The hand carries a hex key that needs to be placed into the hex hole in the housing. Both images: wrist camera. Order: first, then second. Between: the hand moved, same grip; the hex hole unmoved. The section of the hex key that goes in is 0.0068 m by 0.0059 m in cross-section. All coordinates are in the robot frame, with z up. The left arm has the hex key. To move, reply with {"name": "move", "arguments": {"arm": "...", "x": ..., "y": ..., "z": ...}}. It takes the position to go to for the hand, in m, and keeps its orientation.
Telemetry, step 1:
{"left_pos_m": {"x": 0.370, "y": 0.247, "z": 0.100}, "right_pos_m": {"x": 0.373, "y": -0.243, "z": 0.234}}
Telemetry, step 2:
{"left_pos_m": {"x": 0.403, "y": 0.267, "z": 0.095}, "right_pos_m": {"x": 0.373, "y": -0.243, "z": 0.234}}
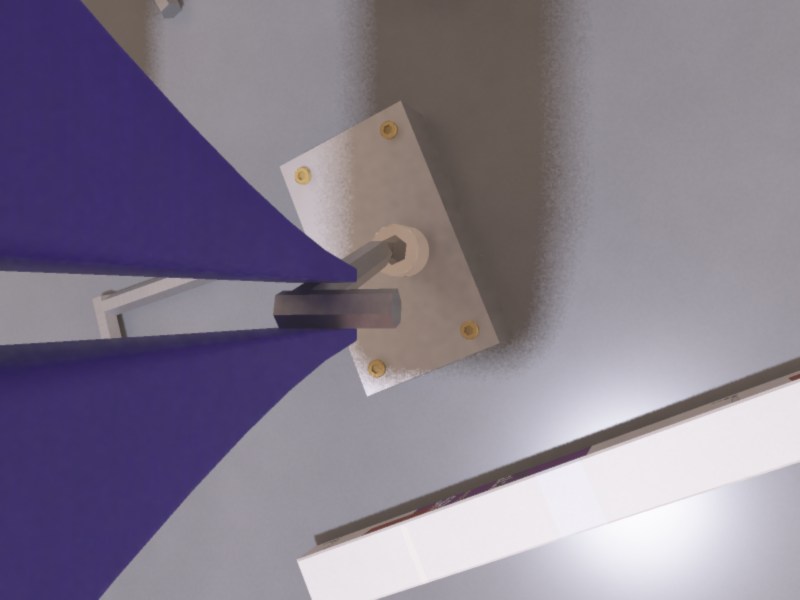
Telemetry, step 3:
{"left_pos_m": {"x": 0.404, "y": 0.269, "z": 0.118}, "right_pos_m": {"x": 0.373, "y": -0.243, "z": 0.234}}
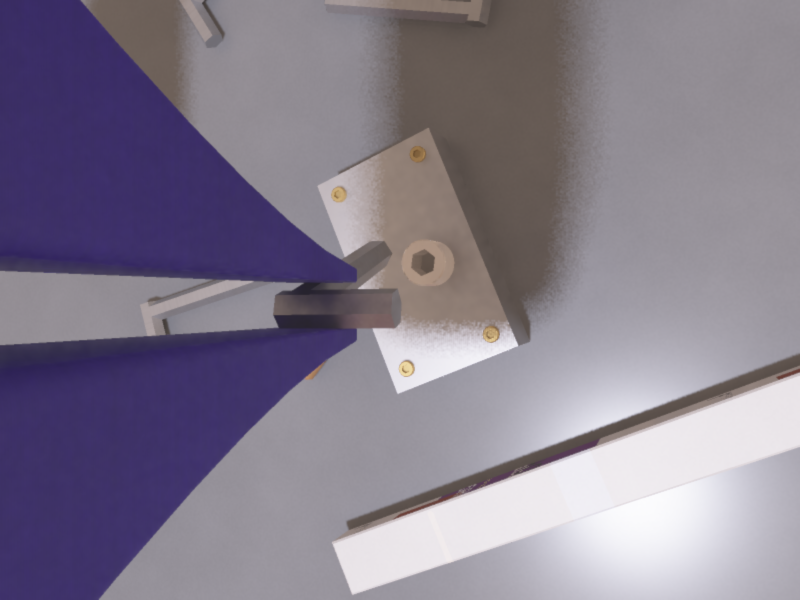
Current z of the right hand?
0.234 m
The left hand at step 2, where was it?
{"x": 0.403, "y": 0.267, "z": 0.095}
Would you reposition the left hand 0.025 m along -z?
{"name": "move", "arguments": {"arm": "left", "x": 0.404, "y": 0.269, "z": 0.093}}
